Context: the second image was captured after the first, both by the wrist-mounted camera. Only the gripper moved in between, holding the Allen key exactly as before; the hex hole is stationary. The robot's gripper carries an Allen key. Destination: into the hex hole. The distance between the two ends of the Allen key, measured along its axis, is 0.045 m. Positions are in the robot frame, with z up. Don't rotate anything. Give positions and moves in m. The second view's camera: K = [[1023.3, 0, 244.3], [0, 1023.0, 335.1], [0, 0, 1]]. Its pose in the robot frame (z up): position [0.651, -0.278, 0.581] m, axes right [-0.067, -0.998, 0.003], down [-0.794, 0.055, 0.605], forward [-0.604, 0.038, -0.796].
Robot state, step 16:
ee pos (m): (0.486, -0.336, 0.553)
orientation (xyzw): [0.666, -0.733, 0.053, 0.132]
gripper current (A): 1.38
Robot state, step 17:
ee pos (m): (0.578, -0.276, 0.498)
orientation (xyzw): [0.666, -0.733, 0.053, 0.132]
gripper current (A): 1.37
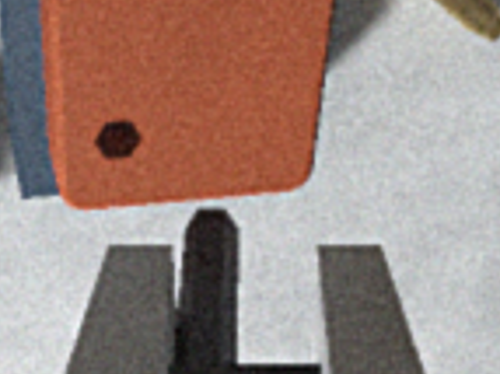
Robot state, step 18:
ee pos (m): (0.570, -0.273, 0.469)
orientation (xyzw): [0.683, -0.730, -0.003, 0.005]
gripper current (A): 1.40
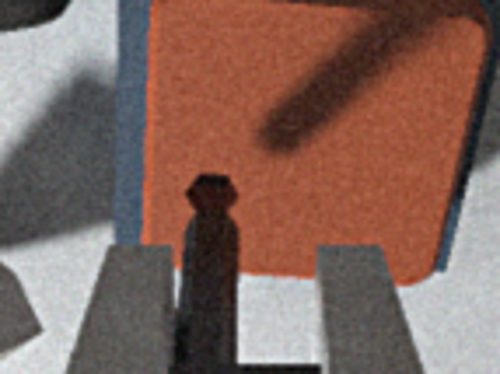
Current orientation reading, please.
[0.683, -0.730, -0.003, 0.005]

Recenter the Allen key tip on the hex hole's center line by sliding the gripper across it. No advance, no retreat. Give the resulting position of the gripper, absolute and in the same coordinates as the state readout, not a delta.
(0.570, -0.273, 0.469)

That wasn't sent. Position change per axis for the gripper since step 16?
(0.084, 0.063, -0.084)
